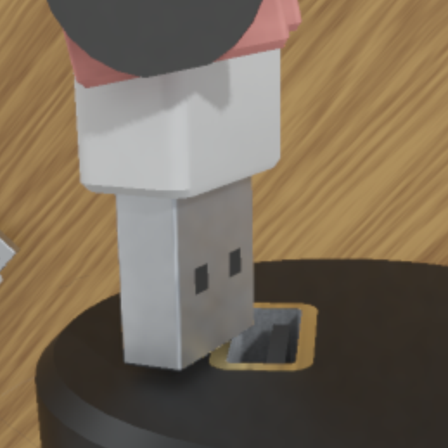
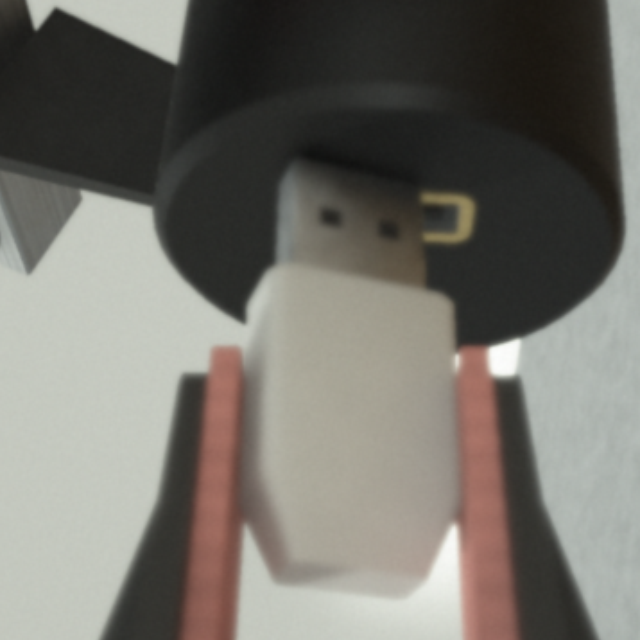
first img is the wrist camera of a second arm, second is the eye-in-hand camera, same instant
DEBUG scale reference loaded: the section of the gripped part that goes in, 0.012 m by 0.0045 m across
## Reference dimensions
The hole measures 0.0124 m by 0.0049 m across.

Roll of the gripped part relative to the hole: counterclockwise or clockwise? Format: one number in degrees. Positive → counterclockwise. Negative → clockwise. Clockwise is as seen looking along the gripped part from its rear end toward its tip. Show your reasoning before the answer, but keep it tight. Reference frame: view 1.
Across its tip, its midline runs from [164, 341] to [220, 348]
Matched to the hole, that would run from [160, 344] to [223, 345]
So it's rolled about 20° clockwise
Answer: -20
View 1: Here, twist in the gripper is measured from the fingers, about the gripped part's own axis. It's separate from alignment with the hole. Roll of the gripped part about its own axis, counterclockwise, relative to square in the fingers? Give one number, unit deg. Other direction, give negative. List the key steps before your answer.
Across its tip, its midline runs from [164, 341] to [220, 348]
Square in the fingers, that would run from [160, 344] to [223, 345]
So it's rolled about 20° clockwise
Answer: -20
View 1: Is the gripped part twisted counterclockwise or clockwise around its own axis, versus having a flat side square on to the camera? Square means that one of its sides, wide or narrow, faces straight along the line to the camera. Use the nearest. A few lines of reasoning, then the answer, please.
Across its tip, its midline runs from [164, 341] to [220, 348]
Square to the camera, that would run from [160, 346] to [223, 344]
So it's rolled about 28° clockwise
Answer: clockwise
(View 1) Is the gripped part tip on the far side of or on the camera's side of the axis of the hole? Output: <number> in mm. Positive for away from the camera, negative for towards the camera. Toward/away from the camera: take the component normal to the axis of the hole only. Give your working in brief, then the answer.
View 1: tip at [192, 345], hole at [266, 334]
View 2: tip at [350, 185], hole at [391, 216]
Let g be the gap along the axis, d the offset away from view 1's camera, and s the offset to the right in view 1
s ≈ -5.4 mm
In view 1 it looks -0.7 mm out along the axis: 0.94 g + 0.33 d + 0.01 s = -0.7
In view 2 it looks -3.8 mm across the axis (right is positive): 1.0 d + 0.1 s = -3.8
Solving: g = 0.5 mm, d = -3.3 mm
Answer: -3.3
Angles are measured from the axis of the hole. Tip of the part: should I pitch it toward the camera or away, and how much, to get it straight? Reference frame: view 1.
Away, 3°
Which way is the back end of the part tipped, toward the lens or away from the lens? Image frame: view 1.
Away from the lens
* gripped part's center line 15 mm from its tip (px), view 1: [185, 132]
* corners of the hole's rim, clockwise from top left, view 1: [240, 308], [302, 308], [295, 364], [225, 363]
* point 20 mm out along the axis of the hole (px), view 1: [262, 58]
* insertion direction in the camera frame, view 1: [-0.01, 0.92, 0.39]
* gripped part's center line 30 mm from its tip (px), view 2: [350, 503]
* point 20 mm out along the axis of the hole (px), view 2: [383, 411]
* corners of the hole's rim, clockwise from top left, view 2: [324, 197], [461, 203], [457, 234], [325, 228]
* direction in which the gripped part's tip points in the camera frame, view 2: [0.01, -0.83, 0.56]
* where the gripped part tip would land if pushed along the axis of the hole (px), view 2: [351, 181]
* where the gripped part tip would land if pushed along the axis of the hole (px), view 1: [192, 351]
